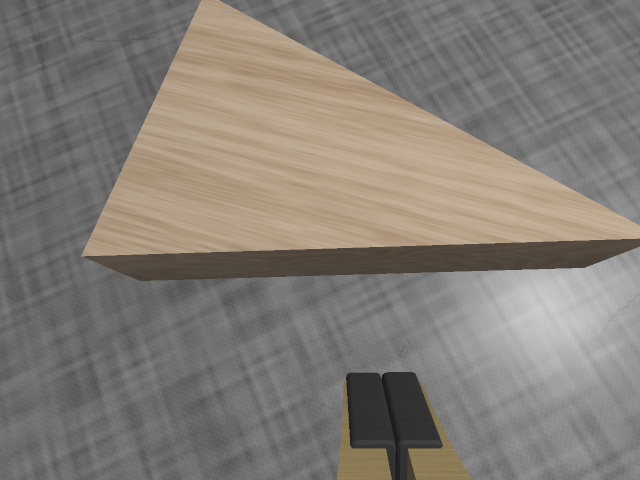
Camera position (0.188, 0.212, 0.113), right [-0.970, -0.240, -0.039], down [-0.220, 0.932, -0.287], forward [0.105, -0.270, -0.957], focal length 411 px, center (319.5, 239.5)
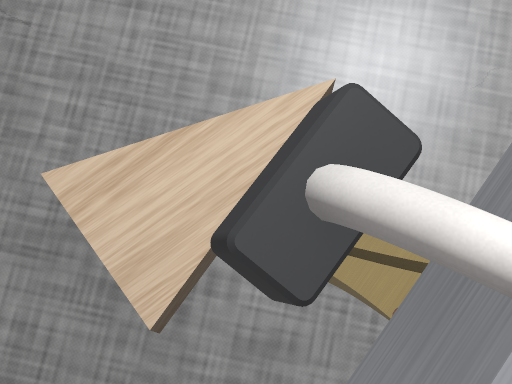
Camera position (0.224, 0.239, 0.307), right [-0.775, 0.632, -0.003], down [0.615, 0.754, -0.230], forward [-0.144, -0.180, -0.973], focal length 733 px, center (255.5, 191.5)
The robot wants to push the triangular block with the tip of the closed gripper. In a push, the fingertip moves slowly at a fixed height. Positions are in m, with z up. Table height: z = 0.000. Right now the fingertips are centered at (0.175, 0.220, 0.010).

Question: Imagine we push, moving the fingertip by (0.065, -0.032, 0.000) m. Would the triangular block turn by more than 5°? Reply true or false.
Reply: true
